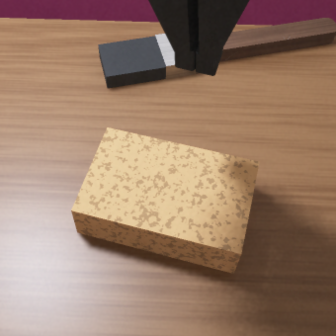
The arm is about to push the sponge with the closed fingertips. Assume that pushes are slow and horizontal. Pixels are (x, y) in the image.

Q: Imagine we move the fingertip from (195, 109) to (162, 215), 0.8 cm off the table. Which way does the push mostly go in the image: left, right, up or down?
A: down

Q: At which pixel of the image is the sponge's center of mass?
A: (167, 197)

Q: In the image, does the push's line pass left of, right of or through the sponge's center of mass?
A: Through it

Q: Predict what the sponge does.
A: It slides along with almost no turn.
